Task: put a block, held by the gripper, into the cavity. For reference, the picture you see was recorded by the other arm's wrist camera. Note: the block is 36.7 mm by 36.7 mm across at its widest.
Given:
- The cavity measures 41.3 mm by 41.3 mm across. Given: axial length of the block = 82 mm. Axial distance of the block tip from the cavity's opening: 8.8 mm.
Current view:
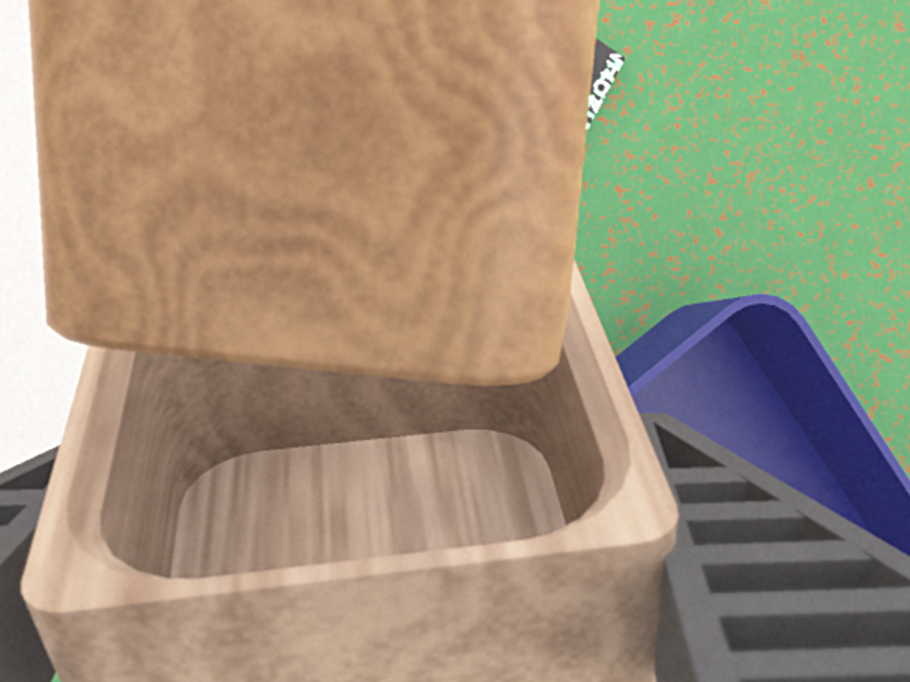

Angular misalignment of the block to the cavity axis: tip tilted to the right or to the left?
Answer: Left
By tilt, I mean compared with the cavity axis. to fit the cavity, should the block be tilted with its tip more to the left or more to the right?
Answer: right
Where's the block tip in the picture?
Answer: (342, 316)
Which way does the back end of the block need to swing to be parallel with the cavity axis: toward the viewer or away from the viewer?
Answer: Toward
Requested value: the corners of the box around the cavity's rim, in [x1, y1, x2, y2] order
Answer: [76, 255, 629, 573]
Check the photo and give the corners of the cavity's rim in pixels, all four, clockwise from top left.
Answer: (140, 288), (537, 255), (629, 509), (76, 573)
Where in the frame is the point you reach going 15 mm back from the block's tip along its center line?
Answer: (348, 128)
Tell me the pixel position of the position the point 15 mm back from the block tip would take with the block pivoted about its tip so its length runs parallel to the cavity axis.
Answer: (320, 142)
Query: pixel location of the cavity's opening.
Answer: (351, 383)
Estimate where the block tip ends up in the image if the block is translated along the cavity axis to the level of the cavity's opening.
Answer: (354, 402)
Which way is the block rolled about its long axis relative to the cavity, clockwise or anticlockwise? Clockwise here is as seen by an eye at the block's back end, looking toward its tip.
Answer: Clockwise
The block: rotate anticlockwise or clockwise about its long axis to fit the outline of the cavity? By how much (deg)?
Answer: Anticlockwise, 15 degrees
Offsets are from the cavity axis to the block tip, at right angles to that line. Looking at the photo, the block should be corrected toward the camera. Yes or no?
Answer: No
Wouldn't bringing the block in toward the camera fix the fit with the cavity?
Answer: No
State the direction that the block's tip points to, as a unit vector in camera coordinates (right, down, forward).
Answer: [-0.08, 0.95, 0.31]
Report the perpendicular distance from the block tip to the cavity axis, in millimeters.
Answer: 3.0 mm
